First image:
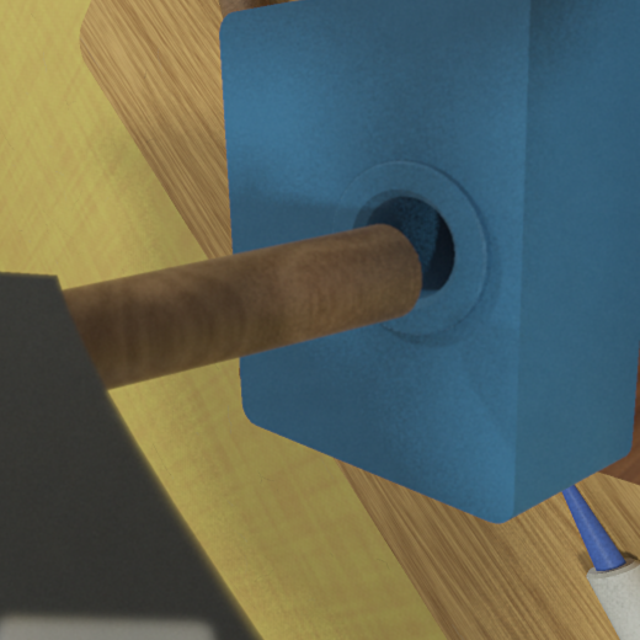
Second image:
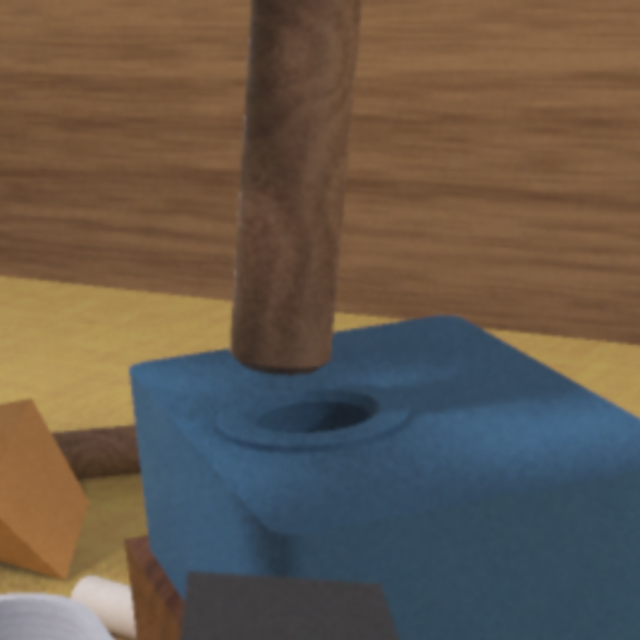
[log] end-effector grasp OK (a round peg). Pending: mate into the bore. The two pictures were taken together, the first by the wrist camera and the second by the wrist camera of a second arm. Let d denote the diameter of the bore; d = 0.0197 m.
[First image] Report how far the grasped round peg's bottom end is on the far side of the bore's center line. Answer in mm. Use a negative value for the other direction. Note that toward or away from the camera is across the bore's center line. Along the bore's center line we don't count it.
-4.1
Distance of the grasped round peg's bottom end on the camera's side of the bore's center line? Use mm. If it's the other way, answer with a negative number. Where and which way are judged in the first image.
4.1
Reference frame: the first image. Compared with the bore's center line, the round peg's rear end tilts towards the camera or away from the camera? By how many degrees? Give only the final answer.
7.6° away
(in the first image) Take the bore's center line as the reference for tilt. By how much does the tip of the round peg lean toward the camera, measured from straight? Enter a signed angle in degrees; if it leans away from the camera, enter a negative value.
7.6°
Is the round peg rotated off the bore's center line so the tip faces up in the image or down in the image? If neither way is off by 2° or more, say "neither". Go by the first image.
down
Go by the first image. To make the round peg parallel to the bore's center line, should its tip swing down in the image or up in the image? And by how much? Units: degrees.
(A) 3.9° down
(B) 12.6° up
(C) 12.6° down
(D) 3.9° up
D
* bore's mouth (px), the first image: (401, 250)
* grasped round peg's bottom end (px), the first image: (392, 269)
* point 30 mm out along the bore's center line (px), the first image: (282, 286)
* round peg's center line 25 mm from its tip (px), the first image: (273, 296)
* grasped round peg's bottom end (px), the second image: (279, 364)
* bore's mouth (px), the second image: (312, 410)
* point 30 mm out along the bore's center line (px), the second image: (301, 233)
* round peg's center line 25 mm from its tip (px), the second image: (290, 213)
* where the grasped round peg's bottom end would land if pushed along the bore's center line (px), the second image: (283, 413)
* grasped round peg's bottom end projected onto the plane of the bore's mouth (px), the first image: (424, 259)
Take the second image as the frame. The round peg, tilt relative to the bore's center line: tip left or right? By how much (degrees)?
8.3° left
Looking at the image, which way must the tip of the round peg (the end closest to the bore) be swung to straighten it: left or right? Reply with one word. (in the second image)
right
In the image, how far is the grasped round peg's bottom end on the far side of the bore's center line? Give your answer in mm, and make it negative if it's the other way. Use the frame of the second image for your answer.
-0.3
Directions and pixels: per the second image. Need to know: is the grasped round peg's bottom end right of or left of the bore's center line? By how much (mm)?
5.1 mm left
